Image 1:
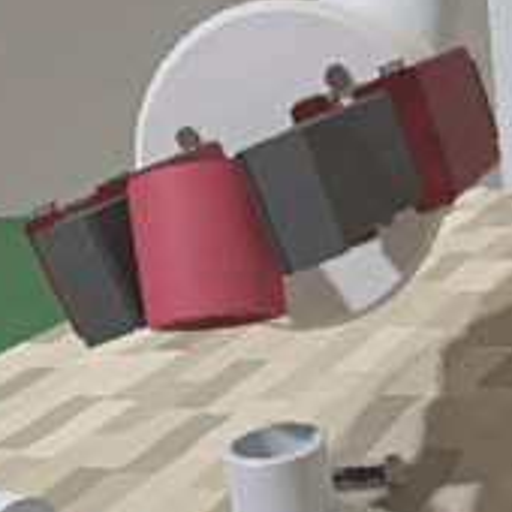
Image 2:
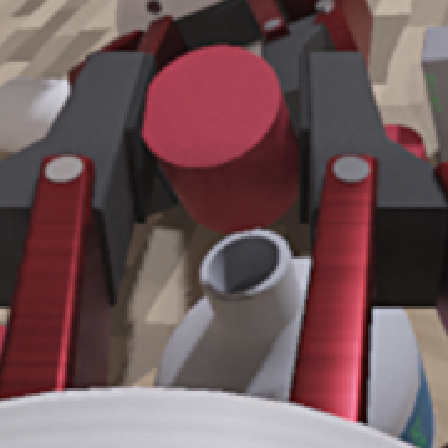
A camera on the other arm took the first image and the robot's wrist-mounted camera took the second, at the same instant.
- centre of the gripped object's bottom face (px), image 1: x=218, y=322
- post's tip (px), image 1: x=273, y=441
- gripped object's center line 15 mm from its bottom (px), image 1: x=205, y=225
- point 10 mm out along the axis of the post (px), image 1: x=262, y=383
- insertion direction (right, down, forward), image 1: [0.12, 0.89, 0.44]
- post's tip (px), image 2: x=243, y=263
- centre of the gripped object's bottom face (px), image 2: x=242, y=175
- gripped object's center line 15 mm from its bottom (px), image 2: x=220, y=127
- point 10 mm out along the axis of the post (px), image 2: x=228, y=222
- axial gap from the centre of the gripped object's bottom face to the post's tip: 20.2 mm
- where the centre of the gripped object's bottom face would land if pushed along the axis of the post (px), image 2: x=272, y=260
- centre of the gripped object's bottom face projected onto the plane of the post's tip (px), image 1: x=241, y=441
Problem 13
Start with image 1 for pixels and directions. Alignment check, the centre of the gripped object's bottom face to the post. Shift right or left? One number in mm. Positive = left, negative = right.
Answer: -5.0
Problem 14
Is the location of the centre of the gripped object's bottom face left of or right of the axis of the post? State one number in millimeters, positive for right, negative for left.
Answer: -5.0
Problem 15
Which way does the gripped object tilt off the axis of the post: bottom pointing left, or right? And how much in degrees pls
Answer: 3 degrees left
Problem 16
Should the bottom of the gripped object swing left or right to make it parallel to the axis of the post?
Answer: right
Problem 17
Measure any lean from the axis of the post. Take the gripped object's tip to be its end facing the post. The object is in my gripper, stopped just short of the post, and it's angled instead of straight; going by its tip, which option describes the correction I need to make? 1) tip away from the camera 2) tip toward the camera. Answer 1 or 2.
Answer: 1
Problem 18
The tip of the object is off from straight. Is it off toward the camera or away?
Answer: toward
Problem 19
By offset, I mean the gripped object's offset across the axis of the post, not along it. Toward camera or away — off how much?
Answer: 2.2 mm away from the camera.
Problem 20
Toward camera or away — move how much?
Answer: 2.2 mm toward the camera.
